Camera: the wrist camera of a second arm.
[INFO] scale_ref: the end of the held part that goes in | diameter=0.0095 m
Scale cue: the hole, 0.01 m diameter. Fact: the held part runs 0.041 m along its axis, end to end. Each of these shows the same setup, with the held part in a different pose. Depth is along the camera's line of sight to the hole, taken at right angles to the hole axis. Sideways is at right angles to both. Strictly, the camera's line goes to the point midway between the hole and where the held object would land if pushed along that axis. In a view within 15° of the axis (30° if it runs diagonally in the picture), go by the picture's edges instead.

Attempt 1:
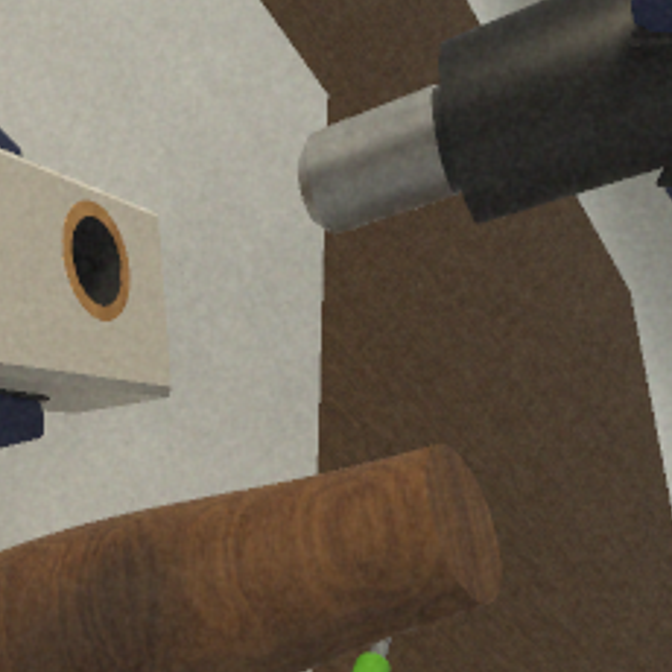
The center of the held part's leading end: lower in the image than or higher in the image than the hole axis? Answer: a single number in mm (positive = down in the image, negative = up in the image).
-1
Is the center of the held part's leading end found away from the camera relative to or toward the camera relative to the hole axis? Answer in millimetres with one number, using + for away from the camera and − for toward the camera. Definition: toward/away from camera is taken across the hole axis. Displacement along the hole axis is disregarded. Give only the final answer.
-2
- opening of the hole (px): x=97, y=261
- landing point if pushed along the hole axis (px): x=86, y=254

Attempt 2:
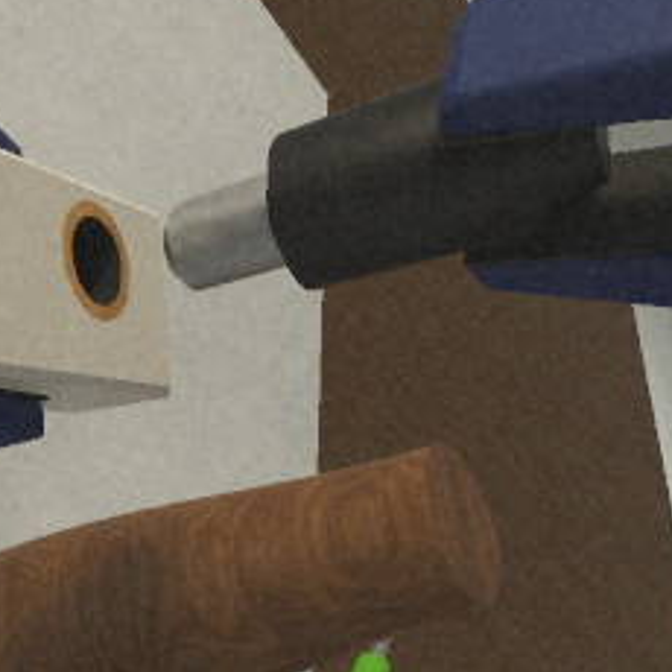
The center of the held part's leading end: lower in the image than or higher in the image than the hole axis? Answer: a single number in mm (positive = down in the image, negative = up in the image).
1
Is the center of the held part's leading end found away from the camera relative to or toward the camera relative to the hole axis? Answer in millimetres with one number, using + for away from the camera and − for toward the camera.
1
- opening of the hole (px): x=97, y=261
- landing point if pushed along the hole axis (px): x=106, y=270

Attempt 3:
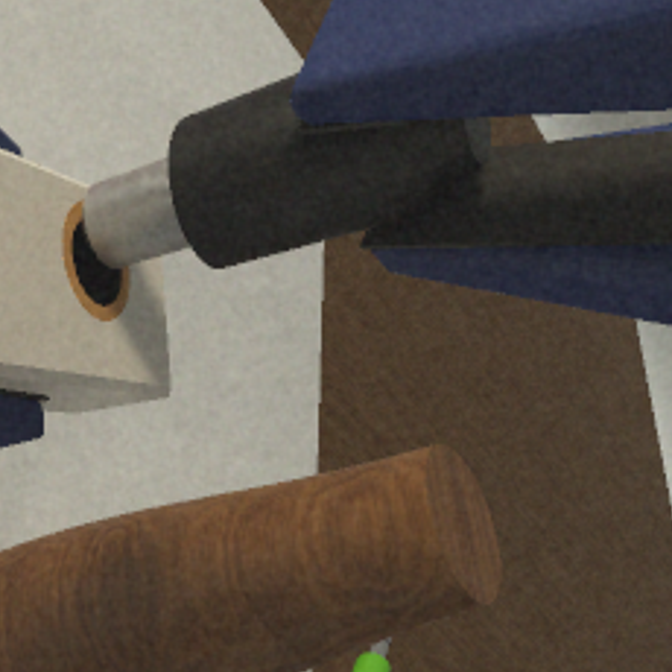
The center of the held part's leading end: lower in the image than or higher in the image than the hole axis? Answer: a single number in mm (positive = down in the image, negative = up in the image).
-3
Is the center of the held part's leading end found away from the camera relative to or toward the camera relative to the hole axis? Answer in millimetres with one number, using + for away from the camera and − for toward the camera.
2
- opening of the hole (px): x=97, y=261
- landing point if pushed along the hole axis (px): x=96, y=229

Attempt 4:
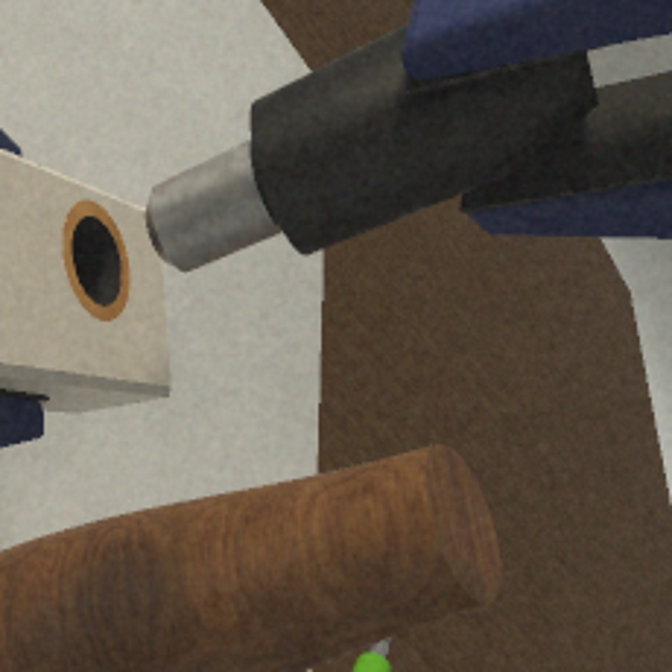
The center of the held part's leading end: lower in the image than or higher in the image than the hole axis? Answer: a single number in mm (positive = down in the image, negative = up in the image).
-1
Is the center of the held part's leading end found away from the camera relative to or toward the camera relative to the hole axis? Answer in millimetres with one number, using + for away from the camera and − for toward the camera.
-1
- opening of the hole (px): x=97, y=261
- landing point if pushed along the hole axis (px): x=89, y=254

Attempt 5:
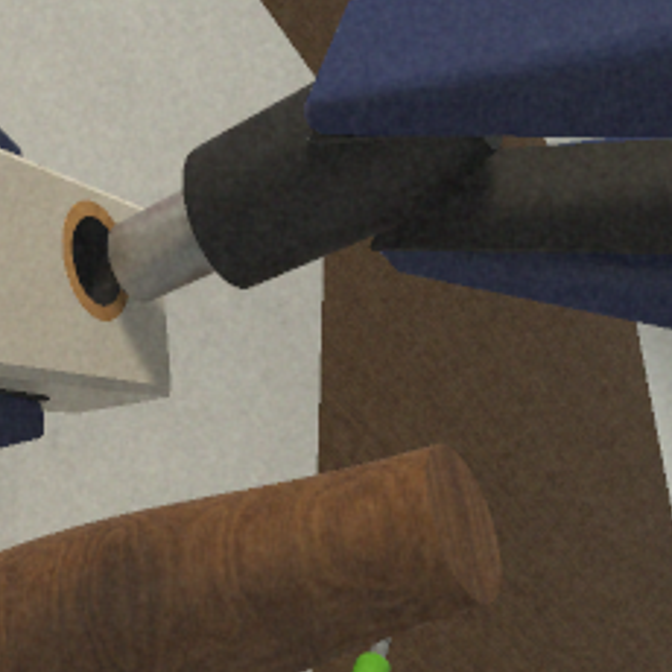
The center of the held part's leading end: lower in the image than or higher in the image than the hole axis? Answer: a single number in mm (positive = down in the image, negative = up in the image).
1
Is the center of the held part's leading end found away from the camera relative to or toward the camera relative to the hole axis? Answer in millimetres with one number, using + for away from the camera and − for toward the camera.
4
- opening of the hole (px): x=97, y=261
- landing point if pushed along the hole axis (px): x=116, y=269

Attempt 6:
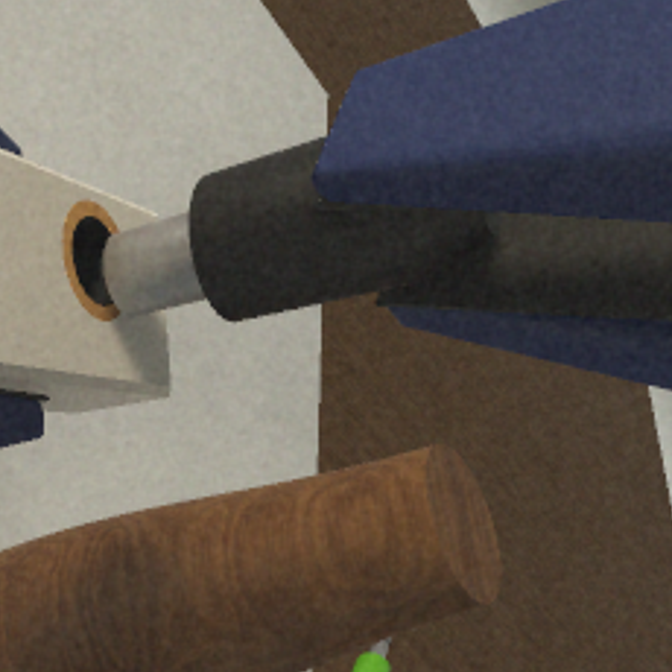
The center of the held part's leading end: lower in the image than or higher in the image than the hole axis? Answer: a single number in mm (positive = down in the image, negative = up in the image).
2
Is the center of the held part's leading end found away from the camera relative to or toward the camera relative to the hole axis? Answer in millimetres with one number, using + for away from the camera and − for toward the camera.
2
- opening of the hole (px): x=97, y=261
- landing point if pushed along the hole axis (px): x=113, y=278

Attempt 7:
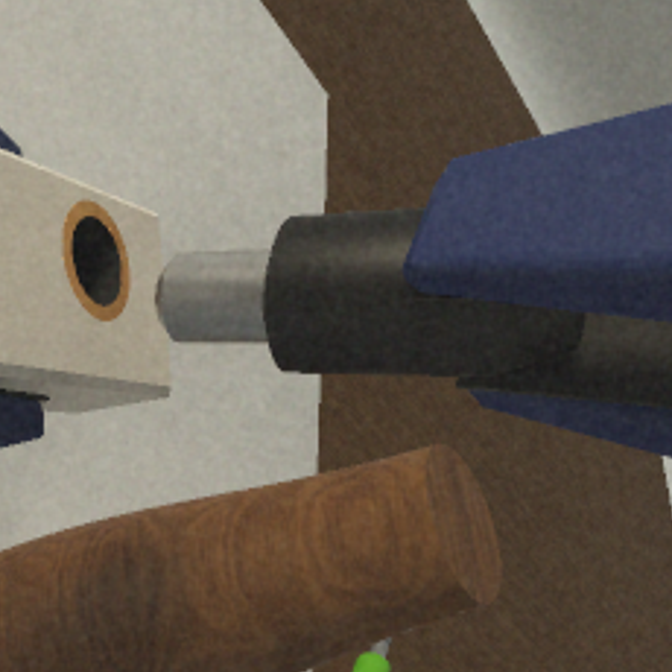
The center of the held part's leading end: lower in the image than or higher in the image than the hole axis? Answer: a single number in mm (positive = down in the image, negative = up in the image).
6
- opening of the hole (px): x=97, y=261
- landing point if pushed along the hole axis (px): x=108, y=313

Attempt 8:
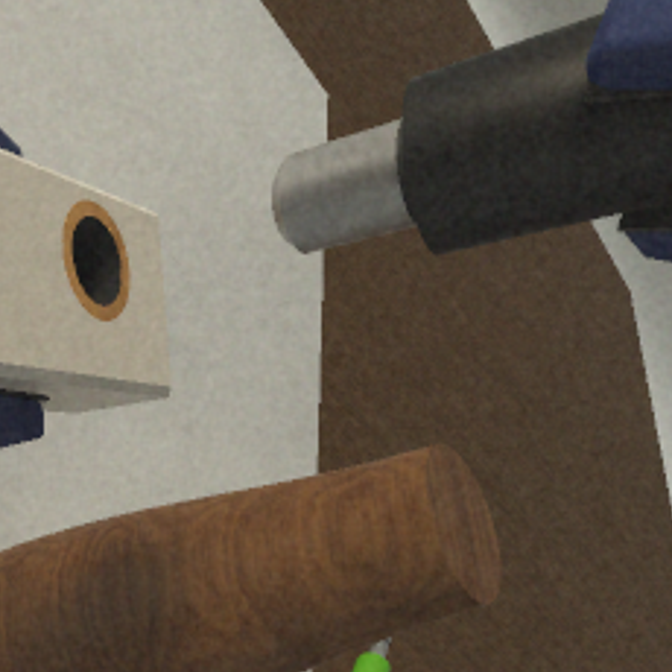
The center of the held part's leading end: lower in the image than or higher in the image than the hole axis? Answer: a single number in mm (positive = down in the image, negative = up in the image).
0
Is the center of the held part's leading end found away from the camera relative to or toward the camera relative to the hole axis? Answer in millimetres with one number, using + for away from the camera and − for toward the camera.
0
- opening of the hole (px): x=97, y=261
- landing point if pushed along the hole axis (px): x=97, y=261
